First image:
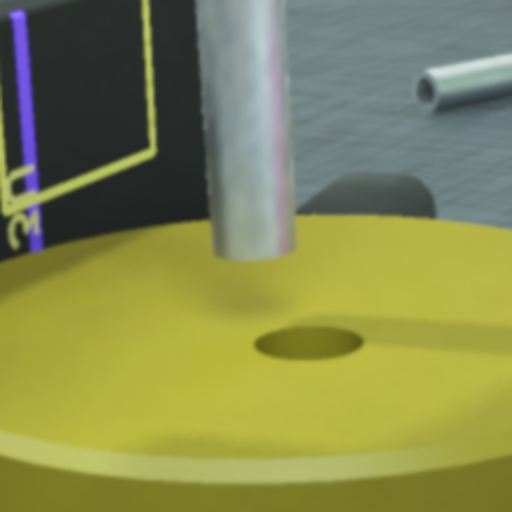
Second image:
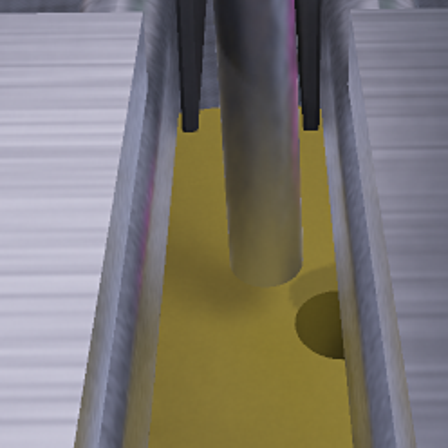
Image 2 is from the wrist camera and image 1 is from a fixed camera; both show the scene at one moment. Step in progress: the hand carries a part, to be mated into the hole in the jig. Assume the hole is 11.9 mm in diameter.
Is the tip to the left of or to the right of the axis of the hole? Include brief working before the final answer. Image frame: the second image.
Tip at (266, 260), hole at (340, 324)
Gap along the axis ≈ 8.6 mm
Pushed straight in, it lands at (267, 311)
Its miss has a component of 73.7 px to the left
Scale that way ≈ 7.64 px/mm
Offset = 73.7 / 7.64 = 9.6 mm
=> left
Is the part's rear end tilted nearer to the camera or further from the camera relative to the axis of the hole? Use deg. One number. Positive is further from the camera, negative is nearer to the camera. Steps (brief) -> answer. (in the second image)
Tip at (266, 260)
30 mm back along its center line: (257, 63)
If it were straight, that would be at (264, 62)
The difference has a component of 0.2 px nearer to the camera
At about 4.67 px/mm, that's 0.2 / 4.67 = 0.0 mm
Its rear end leans asin(0.0 / 30) = 0° that way
=> 0
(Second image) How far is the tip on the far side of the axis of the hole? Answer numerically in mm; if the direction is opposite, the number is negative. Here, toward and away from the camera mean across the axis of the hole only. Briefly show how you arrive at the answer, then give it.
The second image: tip at (266, 260), hole at (340, 324)
The first image: tip at (254, 249), hole at (308, 342)
Let g be the gap along the axis, d the offset away from the second image's camera, and s the offset to the right in the second image
s ≈ -9.6 mm
In the second image it looks 7.2 mm out along the axis: 0.71 g + 0.7 d + 0.03 s = 7.2
In the first image it looks 10.7 mm out along the axis: 0.95 g + 0.23 d - 0.22 s = 10.7
Solving: g = 8.5 mm, d = 2.0 mm
=> +2.0
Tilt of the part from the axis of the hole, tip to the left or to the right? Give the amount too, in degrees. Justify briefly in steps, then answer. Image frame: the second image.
Tip at (266, 260)
30 mm back along its center line: (257, 63)
If it were straight, that would be at (264, 62)
The difference has a component of 7.4 px to the left
At about 8.47 px/mm, that's 7.4 / 8.47 = 0.9 mm
Its rear end leans asin(0.9 / 30) = 2° that way, so its tip points to the right
=> right, 2°
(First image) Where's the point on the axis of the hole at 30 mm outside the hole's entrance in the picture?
(301, 70)
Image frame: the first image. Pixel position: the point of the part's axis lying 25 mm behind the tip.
(241, 26)
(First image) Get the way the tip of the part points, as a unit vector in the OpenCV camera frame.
[0.11, 0.94, 0.31]
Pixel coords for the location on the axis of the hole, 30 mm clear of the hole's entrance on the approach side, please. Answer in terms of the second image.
(345, 134)
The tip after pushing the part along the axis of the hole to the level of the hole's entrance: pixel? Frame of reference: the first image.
(257, 321)
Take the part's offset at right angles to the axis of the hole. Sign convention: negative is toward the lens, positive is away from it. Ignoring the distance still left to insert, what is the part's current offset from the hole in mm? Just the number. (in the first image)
8.1
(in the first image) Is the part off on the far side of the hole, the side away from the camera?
Yes
